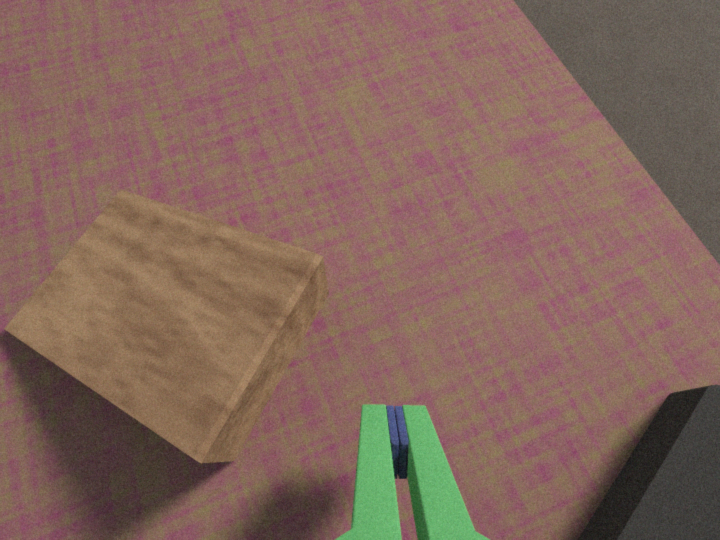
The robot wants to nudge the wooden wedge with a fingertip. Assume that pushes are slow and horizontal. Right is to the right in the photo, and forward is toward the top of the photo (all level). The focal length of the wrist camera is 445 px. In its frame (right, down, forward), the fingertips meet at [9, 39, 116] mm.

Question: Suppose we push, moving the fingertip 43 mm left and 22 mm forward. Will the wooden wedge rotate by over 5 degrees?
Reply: No.

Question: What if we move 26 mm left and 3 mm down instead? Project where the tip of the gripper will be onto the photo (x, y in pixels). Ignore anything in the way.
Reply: [294, 422]

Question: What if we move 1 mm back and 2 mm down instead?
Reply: [392, 427]

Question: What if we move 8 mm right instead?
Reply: [423, 421]

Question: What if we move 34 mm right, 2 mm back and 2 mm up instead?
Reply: [526, 431]

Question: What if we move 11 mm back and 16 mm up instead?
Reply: [400, 468]

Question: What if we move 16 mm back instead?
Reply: [395, 488]
